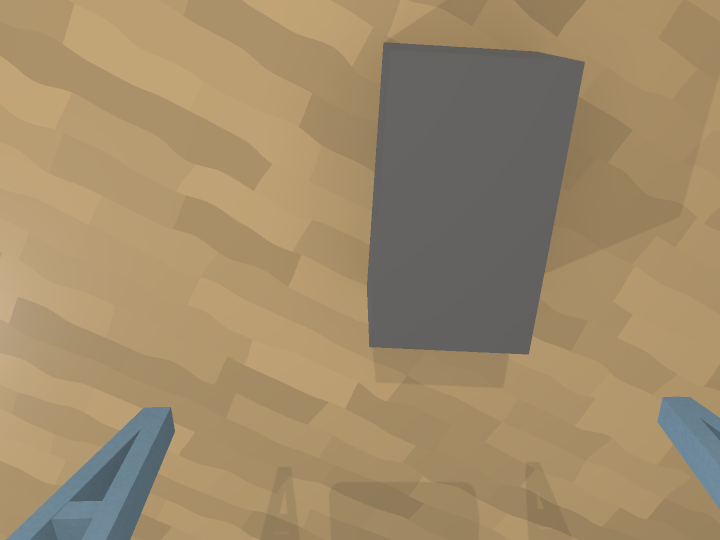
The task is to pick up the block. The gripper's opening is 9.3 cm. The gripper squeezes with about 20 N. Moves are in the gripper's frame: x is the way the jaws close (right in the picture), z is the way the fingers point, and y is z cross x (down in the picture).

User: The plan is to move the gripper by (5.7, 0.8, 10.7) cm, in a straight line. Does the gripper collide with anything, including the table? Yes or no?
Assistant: Yes

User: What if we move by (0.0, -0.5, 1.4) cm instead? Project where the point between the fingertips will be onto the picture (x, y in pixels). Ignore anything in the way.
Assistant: (410, 355)

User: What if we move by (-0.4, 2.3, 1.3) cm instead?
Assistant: (392, 464)
